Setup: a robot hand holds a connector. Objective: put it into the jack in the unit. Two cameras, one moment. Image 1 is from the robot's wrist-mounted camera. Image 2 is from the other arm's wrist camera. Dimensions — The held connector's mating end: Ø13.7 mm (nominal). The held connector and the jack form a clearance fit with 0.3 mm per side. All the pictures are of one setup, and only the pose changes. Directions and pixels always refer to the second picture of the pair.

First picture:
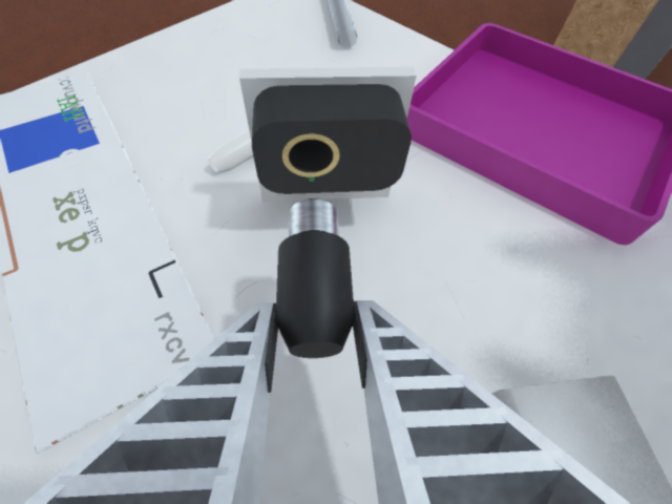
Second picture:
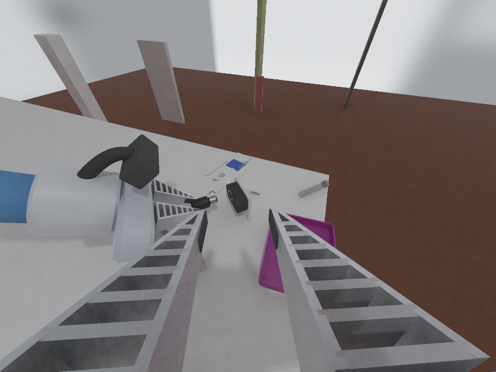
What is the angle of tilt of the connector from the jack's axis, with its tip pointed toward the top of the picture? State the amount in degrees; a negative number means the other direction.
-1

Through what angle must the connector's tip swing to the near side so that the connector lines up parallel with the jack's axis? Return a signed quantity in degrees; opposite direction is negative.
-2
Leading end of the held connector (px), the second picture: x=216, y=198
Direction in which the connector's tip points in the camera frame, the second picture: [0.91, -0.29, 0.30]

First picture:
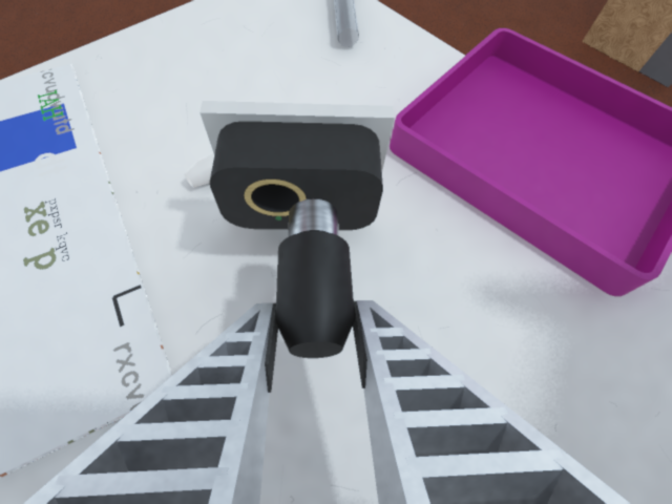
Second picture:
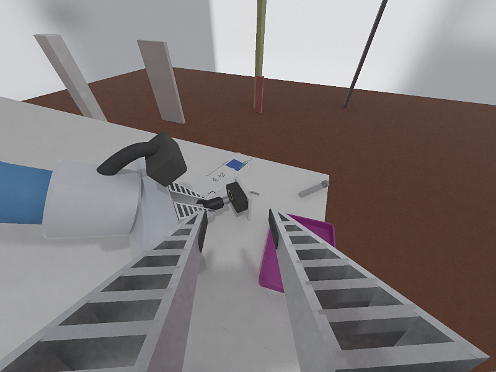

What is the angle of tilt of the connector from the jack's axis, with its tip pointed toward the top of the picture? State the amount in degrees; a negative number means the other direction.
-1

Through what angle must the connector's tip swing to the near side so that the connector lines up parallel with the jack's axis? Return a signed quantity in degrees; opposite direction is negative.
4
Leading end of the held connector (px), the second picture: x=229, y=199
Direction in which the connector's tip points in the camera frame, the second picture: [0.88, -0.27, 0.39]

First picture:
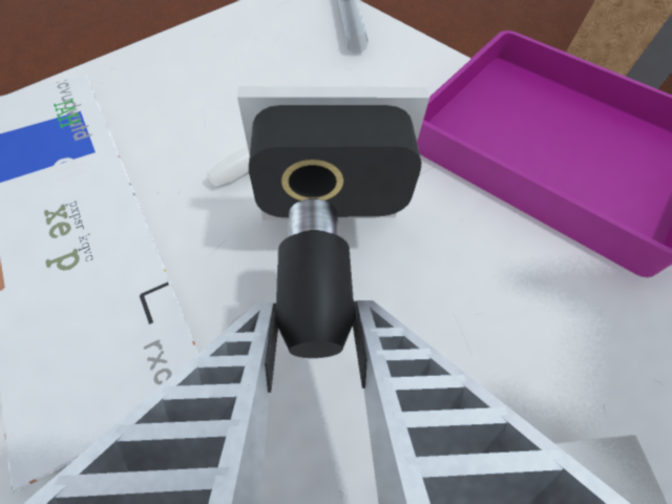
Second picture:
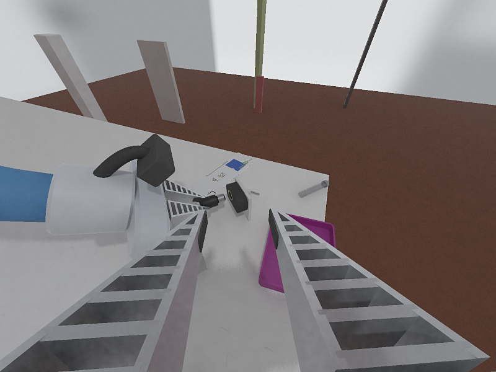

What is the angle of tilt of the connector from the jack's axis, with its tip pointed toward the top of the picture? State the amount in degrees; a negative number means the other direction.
0

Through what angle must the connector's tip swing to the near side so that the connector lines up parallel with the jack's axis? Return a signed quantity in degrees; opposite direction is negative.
0
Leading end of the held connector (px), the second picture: x=224, y=197
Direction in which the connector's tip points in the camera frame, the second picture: [0.90, -0.29, 0.33]

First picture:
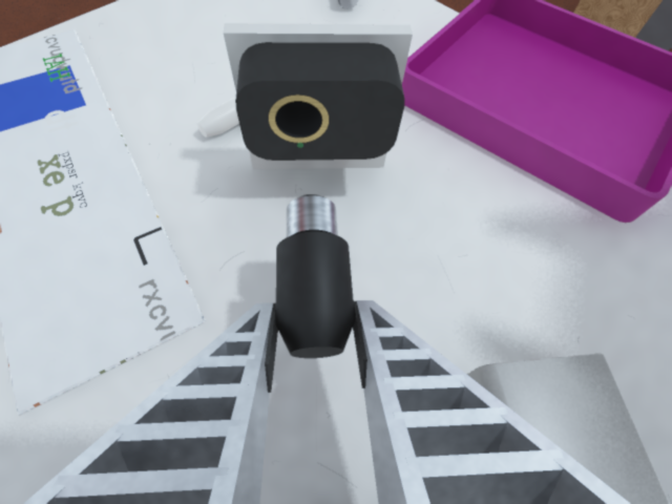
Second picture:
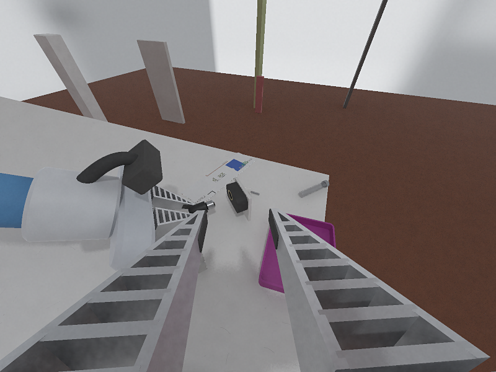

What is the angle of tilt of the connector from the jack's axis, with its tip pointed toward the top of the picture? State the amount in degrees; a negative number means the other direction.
2

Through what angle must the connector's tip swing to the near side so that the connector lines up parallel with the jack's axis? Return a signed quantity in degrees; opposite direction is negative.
-2
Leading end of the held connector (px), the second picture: x=214, y=203
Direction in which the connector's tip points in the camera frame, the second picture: [0.89, -0.33, 0.30]

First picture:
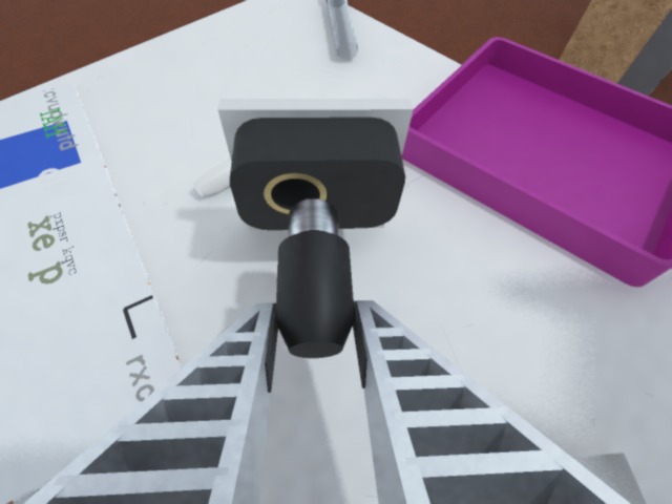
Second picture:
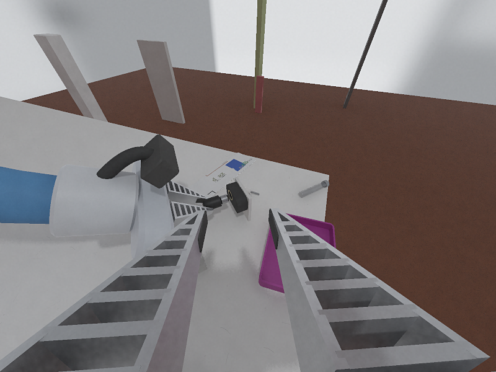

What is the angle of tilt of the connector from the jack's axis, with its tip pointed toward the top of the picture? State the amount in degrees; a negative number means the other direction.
0

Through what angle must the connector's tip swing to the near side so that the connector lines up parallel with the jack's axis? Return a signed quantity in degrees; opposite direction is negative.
0
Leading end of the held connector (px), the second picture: x=227, y=197
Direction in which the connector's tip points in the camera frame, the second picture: [0.90, -0.29, 0.32]

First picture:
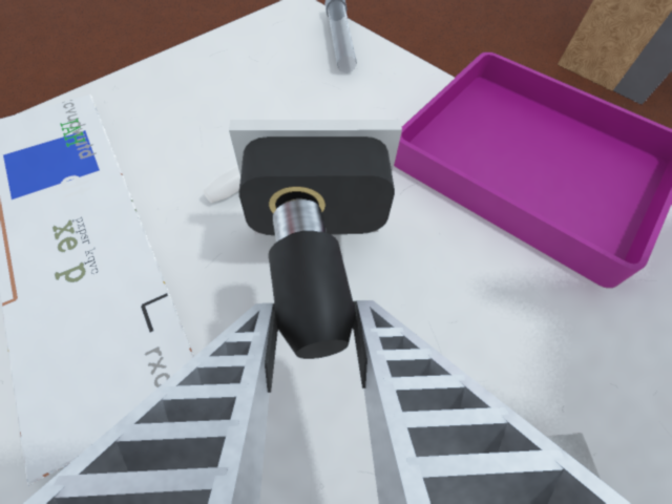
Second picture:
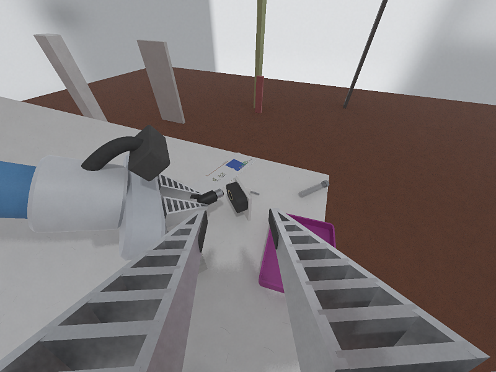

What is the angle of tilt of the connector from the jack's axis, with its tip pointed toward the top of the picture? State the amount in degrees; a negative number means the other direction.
7

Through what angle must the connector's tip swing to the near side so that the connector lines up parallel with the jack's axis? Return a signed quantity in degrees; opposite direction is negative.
6
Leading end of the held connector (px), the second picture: x=222, y=191
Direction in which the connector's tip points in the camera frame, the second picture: [0.82, -0.39, 0.42]
